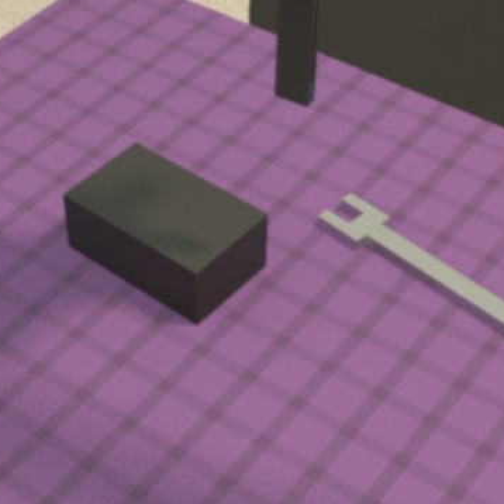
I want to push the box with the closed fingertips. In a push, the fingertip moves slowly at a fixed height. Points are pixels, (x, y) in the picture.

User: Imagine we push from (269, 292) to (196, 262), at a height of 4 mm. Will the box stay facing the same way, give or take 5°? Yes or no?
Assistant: Yes
